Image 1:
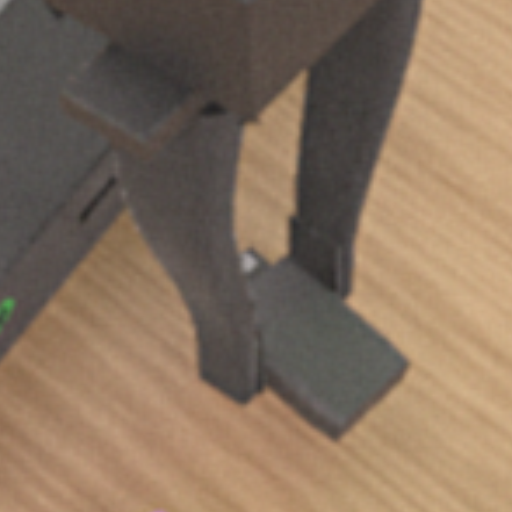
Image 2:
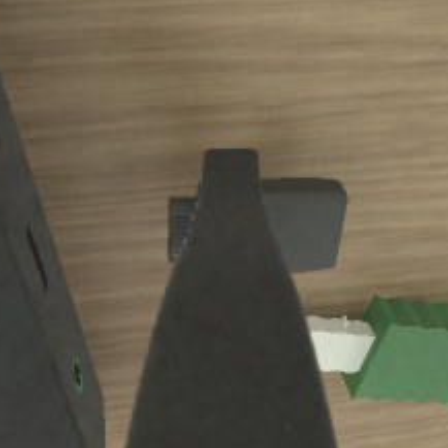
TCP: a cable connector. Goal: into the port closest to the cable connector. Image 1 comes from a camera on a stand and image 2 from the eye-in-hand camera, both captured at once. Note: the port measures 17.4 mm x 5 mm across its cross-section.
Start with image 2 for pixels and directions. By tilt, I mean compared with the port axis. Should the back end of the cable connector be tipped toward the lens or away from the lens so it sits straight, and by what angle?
Toward the lens, 6°
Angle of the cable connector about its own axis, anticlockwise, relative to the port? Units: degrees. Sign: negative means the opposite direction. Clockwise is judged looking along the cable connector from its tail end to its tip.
0
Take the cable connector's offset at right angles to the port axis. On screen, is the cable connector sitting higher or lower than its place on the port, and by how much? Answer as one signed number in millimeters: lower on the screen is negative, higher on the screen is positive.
+1 mm
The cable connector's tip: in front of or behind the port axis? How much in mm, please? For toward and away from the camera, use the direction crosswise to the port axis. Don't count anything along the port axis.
behind, 2 mm
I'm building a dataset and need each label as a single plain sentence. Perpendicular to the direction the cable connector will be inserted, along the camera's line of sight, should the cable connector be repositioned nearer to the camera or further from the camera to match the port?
It should be repositioned nearer to the camera.
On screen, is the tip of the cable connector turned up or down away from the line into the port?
up
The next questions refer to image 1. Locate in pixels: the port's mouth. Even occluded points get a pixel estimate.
(102, 192)
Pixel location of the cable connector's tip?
(223, 272)
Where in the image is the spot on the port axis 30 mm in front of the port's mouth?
(222, 265)
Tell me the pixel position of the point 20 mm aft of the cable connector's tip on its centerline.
(294, 334)
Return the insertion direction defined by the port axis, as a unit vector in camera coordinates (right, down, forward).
[-0.81, -0.52, 0.27]
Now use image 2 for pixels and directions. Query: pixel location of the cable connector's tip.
(168, 231)
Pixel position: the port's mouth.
(37, 260)
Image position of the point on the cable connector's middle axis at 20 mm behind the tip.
(251, 227)
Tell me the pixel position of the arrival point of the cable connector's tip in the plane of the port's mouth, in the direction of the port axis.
(38, 255)
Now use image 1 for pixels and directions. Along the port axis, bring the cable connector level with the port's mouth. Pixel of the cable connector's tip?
(101, 197)
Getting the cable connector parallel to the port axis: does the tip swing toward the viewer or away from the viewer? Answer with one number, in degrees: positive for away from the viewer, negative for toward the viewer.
-5
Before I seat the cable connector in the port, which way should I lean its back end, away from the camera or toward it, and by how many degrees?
Away from the camera, by 5 degrees.
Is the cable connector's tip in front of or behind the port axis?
behind
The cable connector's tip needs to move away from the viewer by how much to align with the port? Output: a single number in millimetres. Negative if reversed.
-2
